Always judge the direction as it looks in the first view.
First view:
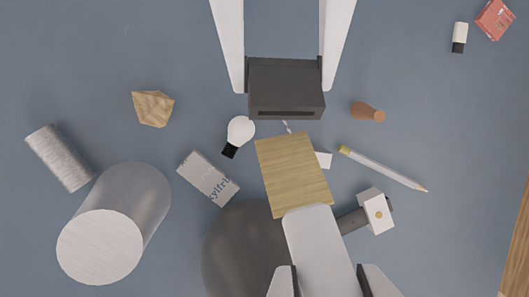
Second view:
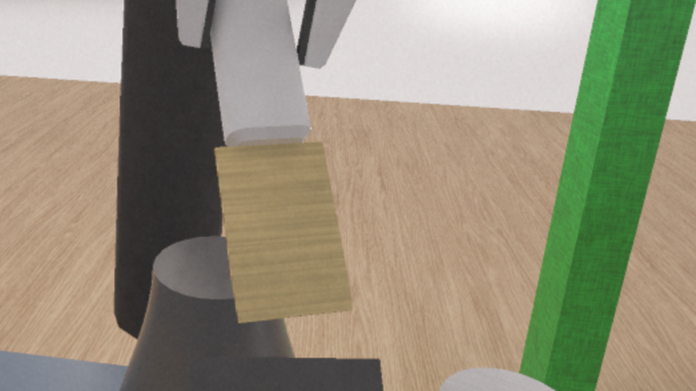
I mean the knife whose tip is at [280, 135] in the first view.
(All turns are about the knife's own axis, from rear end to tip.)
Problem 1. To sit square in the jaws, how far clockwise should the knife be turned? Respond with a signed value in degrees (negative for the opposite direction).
1
